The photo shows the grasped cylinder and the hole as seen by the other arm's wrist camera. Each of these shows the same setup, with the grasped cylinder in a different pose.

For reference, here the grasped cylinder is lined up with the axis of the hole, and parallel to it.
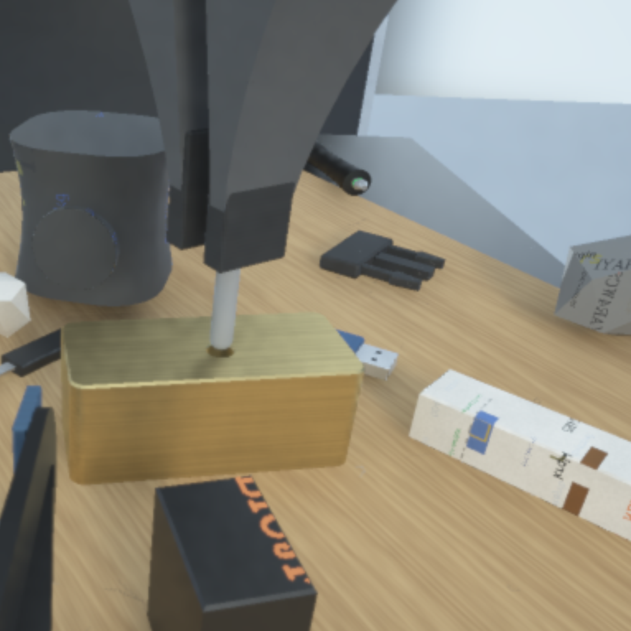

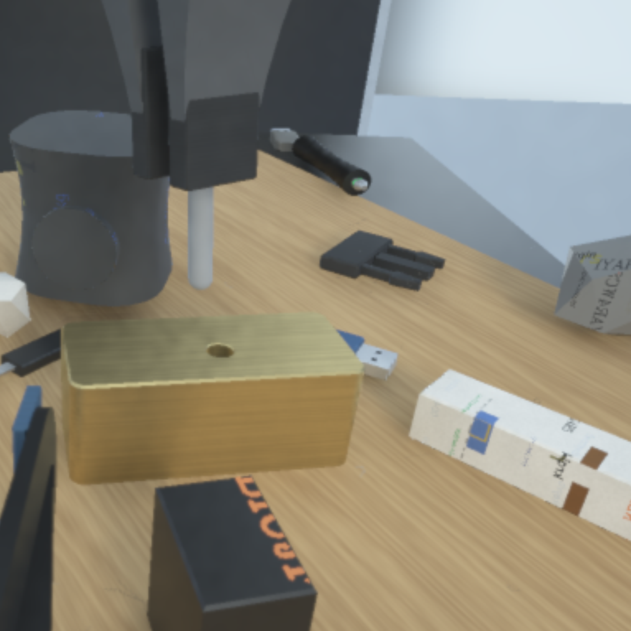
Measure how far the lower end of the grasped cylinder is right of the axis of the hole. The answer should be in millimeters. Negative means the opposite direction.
-6.4
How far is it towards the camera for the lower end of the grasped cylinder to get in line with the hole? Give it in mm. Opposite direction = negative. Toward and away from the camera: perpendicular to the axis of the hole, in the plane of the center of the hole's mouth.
-3.8
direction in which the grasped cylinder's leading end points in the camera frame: [0.03, 0.92, 0.39]
